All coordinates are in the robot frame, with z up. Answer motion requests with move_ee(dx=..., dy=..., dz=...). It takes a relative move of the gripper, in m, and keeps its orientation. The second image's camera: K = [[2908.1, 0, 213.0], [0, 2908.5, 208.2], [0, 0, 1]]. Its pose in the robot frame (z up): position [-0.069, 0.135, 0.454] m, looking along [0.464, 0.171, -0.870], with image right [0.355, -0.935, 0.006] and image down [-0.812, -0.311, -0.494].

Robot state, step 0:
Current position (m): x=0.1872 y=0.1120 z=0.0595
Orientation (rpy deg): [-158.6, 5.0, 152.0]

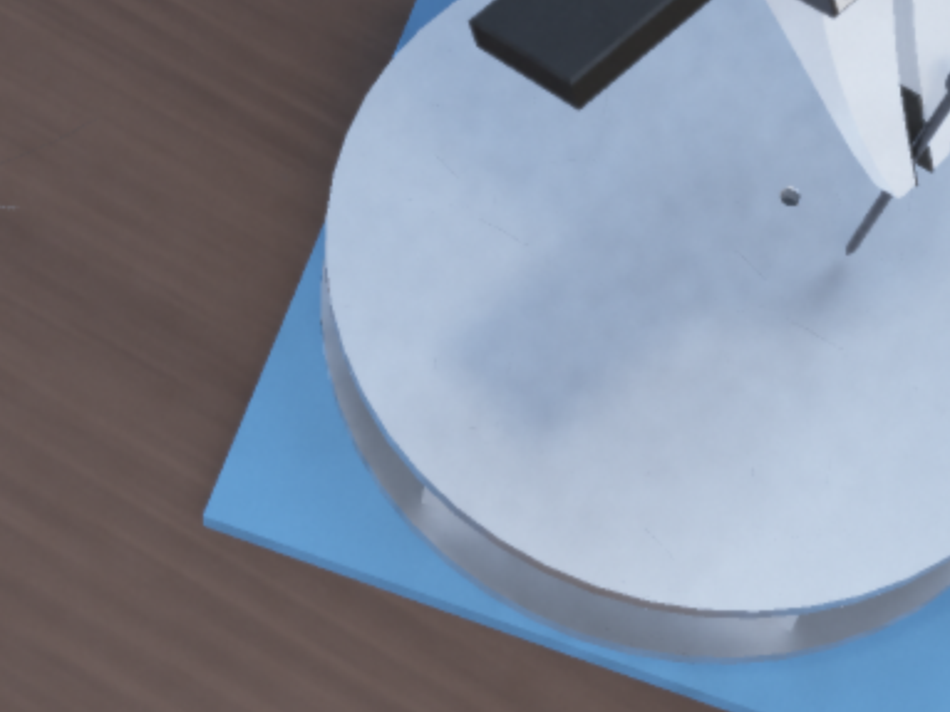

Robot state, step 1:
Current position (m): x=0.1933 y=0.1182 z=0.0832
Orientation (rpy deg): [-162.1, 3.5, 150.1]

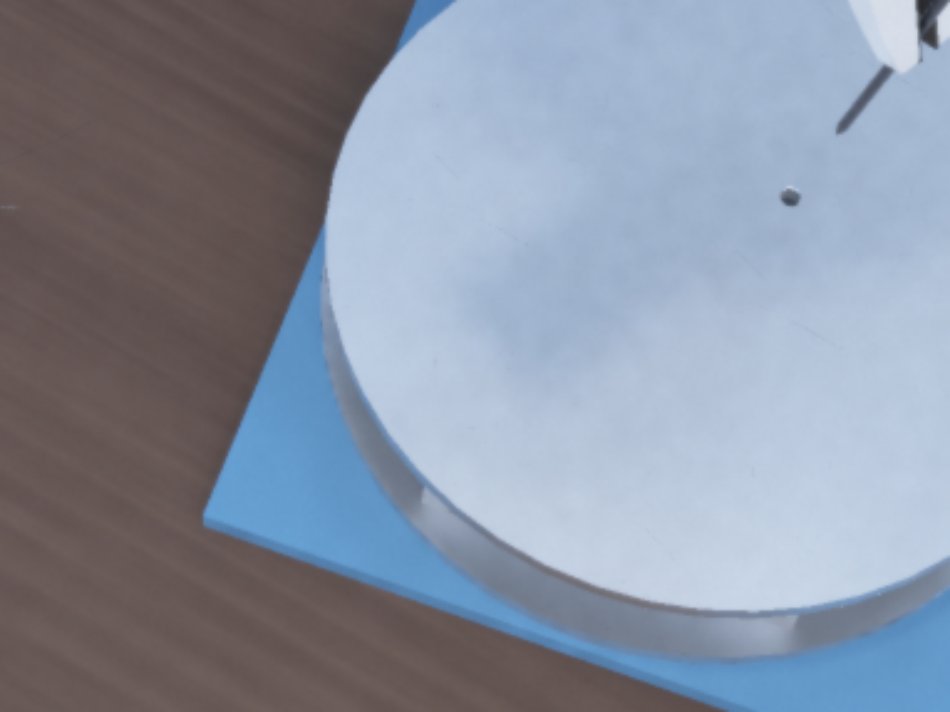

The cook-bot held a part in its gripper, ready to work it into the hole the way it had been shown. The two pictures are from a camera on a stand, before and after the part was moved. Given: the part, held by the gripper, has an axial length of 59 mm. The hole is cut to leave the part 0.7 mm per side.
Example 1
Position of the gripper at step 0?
x=0.1872 y=0.1120 z=0.0595
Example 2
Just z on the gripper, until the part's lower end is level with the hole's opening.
move_ee(dx=0.0000, dy=0.0000, dz=-0.0250)
